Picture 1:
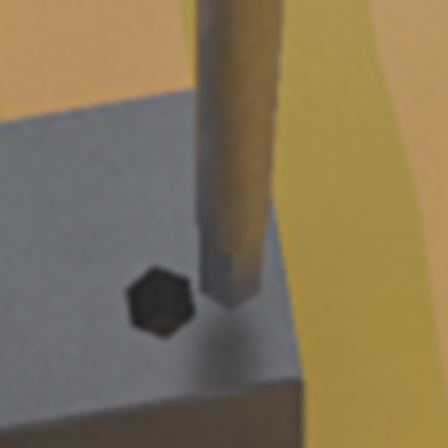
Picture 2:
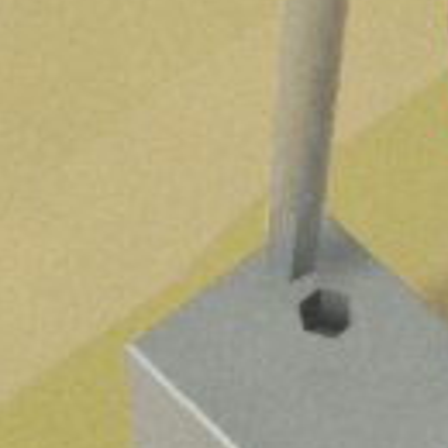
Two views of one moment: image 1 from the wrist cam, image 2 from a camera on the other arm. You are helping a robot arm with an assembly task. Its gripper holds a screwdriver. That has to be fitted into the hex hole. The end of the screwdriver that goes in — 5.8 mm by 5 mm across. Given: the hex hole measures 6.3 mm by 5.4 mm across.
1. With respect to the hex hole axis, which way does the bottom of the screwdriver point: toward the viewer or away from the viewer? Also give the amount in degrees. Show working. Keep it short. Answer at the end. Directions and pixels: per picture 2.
If it were straight, the screwdriver would be seen about 35° from end-on
It's seen about 41° from end-on
Its top leans 41 - 35 = 6° away from the viewer, so its bottom points toward the viewer
So: toward, 6 degrees
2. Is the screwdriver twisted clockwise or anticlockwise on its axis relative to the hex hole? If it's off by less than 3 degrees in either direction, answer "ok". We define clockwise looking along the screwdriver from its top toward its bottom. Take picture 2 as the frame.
clockwise
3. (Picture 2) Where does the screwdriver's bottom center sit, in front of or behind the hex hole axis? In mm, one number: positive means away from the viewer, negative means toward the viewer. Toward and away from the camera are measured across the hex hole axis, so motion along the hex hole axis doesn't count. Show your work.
Picture 2: bottom at (288, 262), hex hole at (327, 312)
Picture 1: bottom at (229, 275), hex hole at (160, 302)
Let g be the gap along the axis, d the offset away from picture 2's camera, and s the offset to the right in picture 2
s ≈ -4.0 mm
In picture 2 it looks 4.8 mm out along the axis: 0.56 g + 0.83 d + 0.01 s = 4.8
In picture 1 it looks 1.4 mm out along the axis: 0.5 g - 0.56 d - 0.67 s = 1.4
Solving: g = 2.3 mm, d = 4.3 mm
So: 4.3
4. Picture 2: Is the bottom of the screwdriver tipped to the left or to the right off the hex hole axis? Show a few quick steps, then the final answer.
Bottom at (288, 262)
30 mm back along its center line: (311, 41)
If it were straight, that would be at (292, 65)
The difference has a component of 19.0 px to the right
At about 11.17 px/mm, that's 19.0 / 11.17 = 1.7 mm
Its top leans asin(1.7 / 30) = 3° that way, so its bottom points to the left
So: left
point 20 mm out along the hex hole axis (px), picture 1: (143, 147)
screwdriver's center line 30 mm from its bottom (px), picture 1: (237, 64)
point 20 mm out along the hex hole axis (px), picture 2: (332, 189)
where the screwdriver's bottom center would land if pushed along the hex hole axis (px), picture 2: (288, 275)
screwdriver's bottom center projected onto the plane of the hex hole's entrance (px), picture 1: (230, 291)
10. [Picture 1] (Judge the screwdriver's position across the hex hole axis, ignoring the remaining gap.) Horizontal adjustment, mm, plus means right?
-5.8 mm
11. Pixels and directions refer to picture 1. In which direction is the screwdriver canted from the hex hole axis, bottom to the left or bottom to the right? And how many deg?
left, 2 degrees
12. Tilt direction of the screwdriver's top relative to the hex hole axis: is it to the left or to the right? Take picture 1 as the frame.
right
